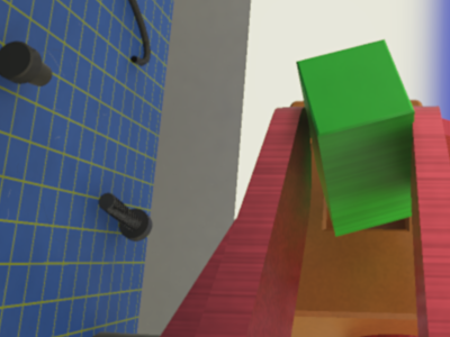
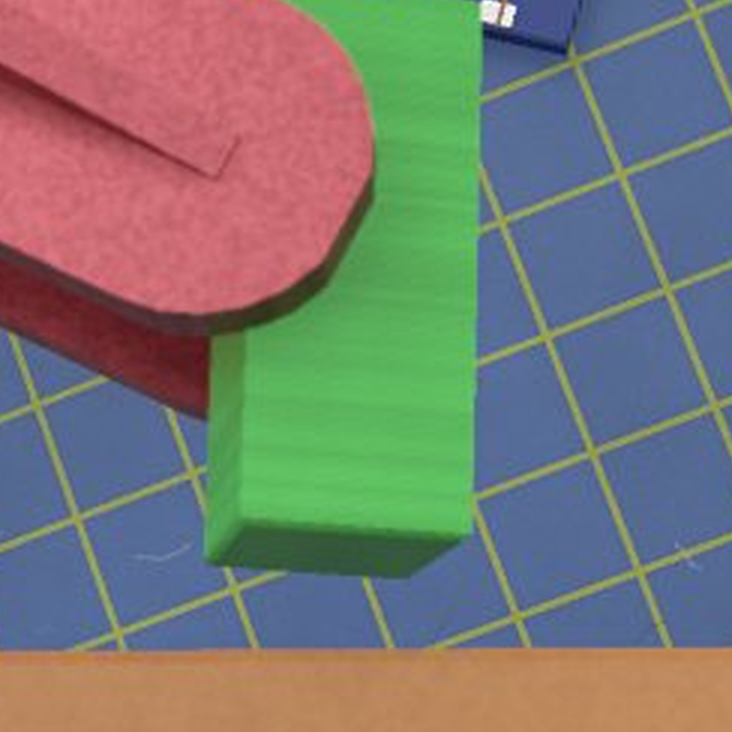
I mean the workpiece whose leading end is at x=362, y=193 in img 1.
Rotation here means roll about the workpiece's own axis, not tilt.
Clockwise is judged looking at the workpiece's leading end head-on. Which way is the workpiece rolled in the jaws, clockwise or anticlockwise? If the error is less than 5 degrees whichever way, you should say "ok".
clockwise
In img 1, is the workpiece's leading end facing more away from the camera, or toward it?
away
